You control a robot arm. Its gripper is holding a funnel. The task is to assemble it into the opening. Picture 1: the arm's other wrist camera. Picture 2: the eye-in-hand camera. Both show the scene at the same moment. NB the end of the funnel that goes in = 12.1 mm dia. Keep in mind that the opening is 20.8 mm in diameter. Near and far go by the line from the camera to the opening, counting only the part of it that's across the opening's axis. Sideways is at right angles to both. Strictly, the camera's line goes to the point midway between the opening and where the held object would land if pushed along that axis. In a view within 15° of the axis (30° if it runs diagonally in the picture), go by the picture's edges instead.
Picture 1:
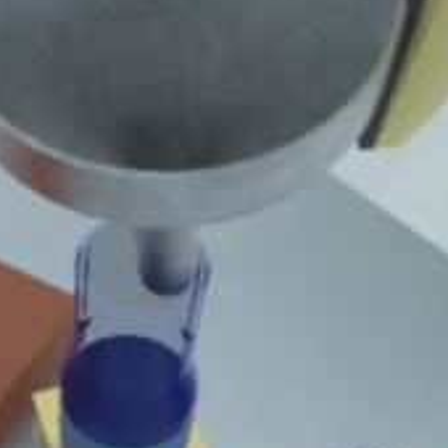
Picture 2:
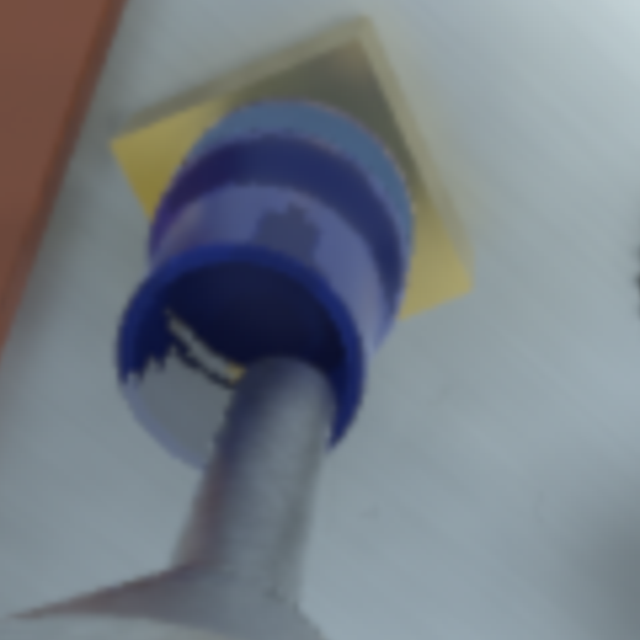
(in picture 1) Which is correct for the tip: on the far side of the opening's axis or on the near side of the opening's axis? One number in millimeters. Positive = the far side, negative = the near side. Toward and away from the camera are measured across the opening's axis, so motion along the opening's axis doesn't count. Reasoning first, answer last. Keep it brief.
Picture 1: tip at (166, 271), opening at (143, 262)
Picture 2: tip at (284, 399), opening at (241, 366)
Let g be the gap along the axis, d the offset away from picture 1's camera, and s the offset to the right in picture 1
s ≈ 4.3 mm
In picture 1 it looks -1.1 mm out along the axis: 0.66 g + 0.75 d - 0.01 s = -1.1
In picture 2 it looks 1.5 mm out along the axis: 0.33 g - 0.89 d - 0.32 s = 1.5
Solving: g = 1.5 mm, d = -2.7 mm
Answer: -2.7

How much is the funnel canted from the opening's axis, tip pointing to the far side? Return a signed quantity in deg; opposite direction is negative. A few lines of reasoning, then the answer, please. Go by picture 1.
If it were straight, the funnel would be seen about 41° from end-on
It's seen about 26° from end-on
Its tail end leans 41 - 26 = 15° to the near side, so its tip points to the far side
Answer: +15

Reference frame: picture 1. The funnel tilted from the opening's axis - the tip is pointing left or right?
right

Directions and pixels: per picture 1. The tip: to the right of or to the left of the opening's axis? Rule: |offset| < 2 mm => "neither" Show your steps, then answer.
Tip at (166, 271), opening at (143, 262)
Gap along the axis ≈ 1.4 mm
Pushed straight in, it lands at (166, 277)
Its miss has a component of 24.2 px right
Scale that way ≈ 5.64 px/mm
Offset = 24.2 / 5.64 = 4.3 mm
Answer: right
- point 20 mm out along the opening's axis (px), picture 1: (152, 181)
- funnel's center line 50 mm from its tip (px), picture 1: (166, 103)
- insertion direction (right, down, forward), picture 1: [-0.09, 0.60, 0.80]
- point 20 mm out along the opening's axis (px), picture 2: (215, 435)
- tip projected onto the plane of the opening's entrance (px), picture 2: (286, 395)

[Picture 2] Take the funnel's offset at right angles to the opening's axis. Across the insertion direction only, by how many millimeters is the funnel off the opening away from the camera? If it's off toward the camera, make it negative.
+1.2 mm

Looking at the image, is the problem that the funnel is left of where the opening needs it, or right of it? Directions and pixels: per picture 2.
It's right of it.

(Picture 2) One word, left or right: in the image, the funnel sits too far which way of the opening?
right
